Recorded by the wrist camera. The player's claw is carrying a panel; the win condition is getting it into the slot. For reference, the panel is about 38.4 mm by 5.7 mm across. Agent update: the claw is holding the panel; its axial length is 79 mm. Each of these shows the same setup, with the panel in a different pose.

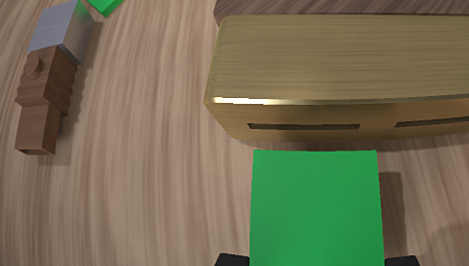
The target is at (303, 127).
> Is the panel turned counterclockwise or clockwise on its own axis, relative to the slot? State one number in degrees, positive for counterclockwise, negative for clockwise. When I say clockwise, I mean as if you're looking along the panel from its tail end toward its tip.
-2.2

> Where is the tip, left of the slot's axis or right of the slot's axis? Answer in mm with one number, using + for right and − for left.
3.8

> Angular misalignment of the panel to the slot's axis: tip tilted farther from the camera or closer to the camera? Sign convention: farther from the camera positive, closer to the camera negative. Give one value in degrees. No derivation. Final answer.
-0.7

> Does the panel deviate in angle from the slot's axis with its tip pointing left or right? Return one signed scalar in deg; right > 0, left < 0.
0.0

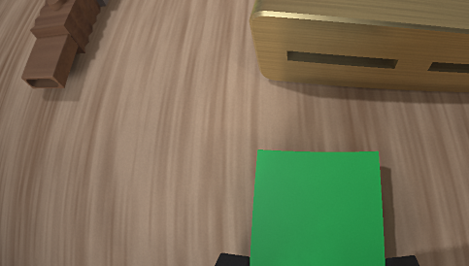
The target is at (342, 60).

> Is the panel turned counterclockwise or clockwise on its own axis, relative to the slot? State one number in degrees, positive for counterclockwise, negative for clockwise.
2.6

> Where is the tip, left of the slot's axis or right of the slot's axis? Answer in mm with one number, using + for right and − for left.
-6.5

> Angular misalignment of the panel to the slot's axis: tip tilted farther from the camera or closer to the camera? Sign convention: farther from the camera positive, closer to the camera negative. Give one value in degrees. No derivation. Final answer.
-0.3

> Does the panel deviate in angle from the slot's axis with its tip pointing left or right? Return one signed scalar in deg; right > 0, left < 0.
-3.0

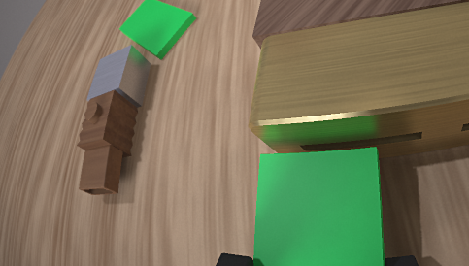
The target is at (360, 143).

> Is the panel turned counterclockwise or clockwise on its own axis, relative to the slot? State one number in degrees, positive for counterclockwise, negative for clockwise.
-0.6

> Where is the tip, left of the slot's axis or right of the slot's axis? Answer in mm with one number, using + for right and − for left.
-13.7

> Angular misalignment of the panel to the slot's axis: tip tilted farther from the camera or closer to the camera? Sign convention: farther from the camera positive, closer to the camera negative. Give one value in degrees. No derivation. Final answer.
-2.7

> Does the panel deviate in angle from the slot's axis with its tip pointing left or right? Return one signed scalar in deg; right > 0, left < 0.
-0.5

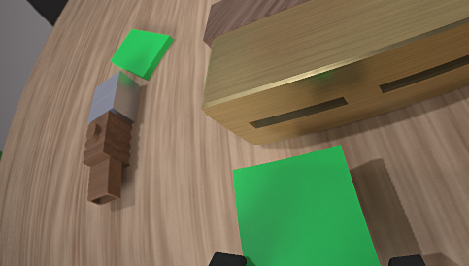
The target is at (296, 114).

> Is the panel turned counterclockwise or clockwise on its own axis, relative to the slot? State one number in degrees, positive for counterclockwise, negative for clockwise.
-14.4

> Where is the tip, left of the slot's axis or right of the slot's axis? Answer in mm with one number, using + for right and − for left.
-4.2

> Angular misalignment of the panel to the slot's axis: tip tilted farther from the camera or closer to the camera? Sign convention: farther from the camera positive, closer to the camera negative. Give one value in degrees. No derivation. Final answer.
5.8

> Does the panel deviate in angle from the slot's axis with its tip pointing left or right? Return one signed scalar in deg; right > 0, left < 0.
-6.8

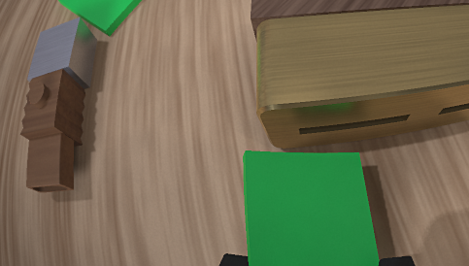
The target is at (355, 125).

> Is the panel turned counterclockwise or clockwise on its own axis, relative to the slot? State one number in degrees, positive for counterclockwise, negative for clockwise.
-20.4

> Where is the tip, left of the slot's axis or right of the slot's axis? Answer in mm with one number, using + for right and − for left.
-18.7

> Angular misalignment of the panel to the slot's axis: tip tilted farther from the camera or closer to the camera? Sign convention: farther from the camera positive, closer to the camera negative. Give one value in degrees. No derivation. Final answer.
1.5

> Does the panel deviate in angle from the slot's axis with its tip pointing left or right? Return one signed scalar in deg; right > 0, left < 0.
0.0

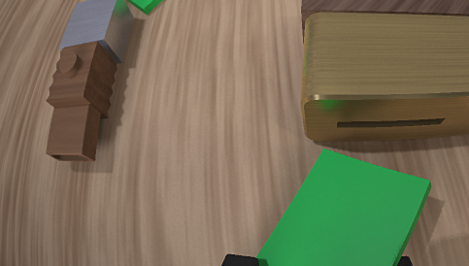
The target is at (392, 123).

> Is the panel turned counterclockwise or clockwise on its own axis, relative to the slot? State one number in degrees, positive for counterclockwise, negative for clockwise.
25.4

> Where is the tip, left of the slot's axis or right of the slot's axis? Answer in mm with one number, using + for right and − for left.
-6.9

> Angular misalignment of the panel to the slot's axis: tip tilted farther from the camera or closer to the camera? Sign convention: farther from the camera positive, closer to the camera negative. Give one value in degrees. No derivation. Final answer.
7.5

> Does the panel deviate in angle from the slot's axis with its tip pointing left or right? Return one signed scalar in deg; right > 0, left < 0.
27.4

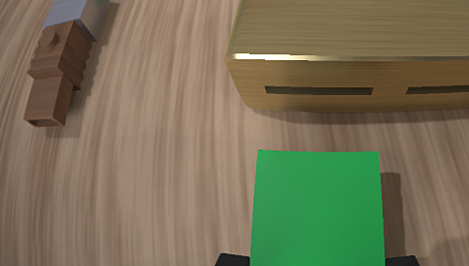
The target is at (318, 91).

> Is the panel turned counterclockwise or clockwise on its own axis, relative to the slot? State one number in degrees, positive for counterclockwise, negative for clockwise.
0.0

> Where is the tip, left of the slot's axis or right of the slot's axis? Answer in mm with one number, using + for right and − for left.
0.0

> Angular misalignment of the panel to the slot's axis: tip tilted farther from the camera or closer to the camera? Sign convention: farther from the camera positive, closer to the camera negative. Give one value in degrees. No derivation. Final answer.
0.0

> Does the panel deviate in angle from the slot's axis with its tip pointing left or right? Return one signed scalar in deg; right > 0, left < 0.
0.0

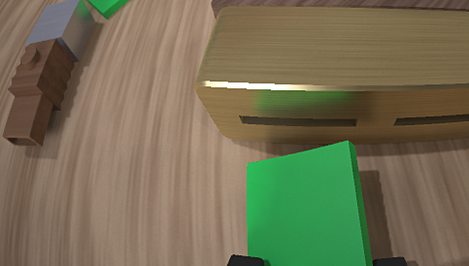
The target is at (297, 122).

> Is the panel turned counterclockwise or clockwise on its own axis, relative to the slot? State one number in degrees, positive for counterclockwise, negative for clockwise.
26.6

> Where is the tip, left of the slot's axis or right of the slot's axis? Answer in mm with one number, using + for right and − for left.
0.5

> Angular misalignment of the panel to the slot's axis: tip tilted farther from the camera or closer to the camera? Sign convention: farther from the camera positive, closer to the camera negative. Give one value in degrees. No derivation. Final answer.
-0.2

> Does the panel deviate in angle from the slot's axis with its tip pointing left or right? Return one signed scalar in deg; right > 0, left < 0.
-5.4
